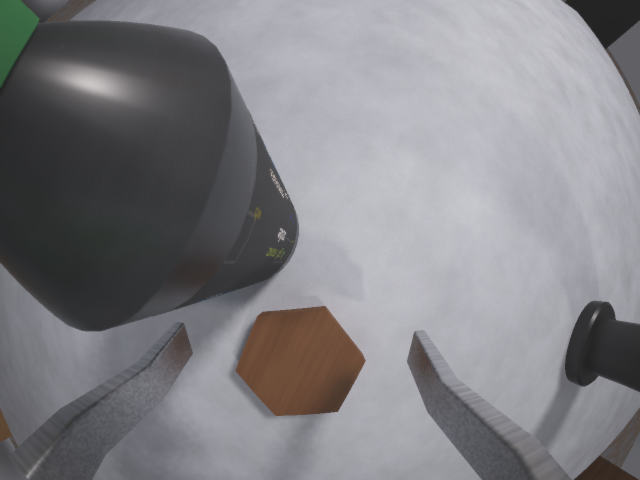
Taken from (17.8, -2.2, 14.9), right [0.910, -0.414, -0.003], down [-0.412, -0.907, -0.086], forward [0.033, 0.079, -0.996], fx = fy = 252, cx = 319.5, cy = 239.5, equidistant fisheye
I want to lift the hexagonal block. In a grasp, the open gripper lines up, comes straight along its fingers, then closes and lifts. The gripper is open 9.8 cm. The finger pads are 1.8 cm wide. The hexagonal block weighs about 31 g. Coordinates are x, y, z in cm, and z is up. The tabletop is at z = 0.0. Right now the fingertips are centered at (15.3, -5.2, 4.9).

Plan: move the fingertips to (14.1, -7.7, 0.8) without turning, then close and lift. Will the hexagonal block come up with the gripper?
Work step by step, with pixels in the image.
Open fingertips: (223, 363) and (383, 369)
Their height above the table: 0.8 cm
Way in: clear.
The fingers overlap it by 0.9 cm from their tips.
Width at the pads: 7.5 cm
Once gripped, the pads press on it about 10° from head-on.
Weight: about 31 g
Center of mass: (299, 364)
The pads can hold that.
Answer: Yes
